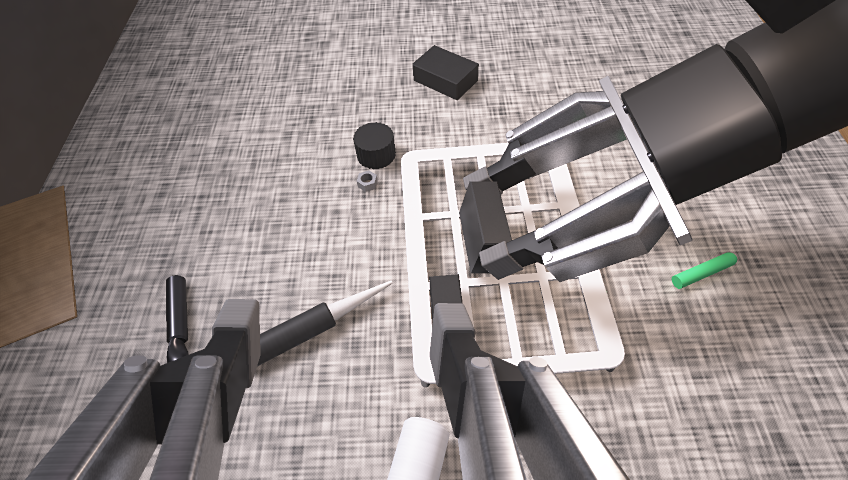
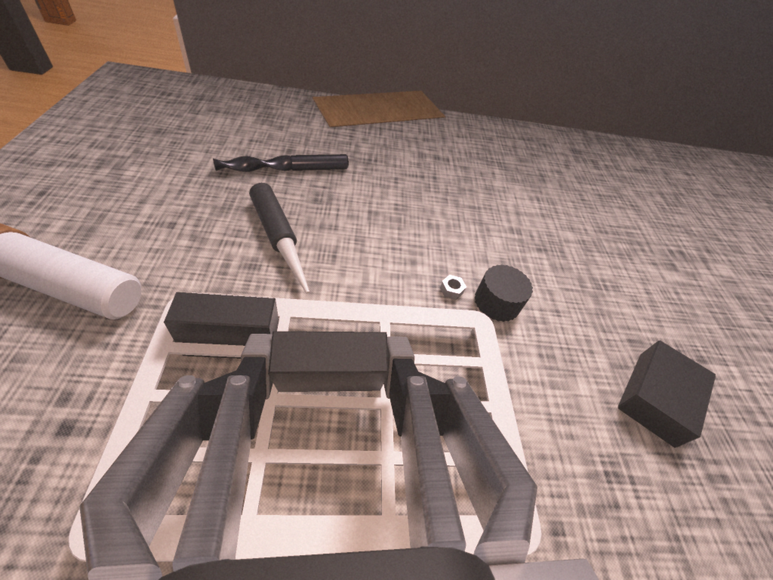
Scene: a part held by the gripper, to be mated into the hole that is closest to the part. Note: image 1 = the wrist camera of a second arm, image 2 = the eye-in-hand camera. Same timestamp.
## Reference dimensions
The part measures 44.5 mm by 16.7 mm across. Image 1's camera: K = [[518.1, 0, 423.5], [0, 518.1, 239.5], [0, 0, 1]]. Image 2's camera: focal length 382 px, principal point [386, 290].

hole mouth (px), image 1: [477, 245]
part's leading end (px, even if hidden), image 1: [477, 242]
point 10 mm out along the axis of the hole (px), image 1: [478, 235]
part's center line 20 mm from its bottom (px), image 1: [486, 222]
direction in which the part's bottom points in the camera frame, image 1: [-0.16, 0.57, 0.81]
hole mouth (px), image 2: [331, 377]
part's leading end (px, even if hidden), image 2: [330, 373]
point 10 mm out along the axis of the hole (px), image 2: [331, 366]
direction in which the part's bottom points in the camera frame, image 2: [-0.12, 0.46, 0.88]
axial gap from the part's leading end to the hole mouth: 3.5 mm
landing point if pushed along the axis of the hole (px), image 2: [330, 376]
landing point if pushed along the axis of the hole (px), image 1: [477, 245]
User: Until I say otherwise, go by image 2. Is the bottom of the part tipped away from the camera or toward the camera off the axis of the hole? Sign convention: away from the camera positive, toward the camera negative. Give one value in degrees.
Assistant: 11
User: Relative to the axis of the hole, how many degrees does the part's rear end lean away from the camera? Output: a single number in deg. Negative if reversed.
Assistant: -11
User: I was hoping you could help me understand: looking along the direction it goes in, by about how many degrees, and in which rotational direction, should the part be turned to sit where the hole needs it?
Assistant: 3° clockwise
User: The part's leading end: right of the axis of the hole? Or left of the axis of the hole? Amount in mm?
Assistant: 0.4 mm left
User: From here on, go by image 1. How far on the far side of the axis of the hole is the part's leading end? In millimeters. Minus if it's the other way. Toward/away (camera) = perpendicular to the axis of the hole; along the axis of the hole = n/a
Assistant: -0.4
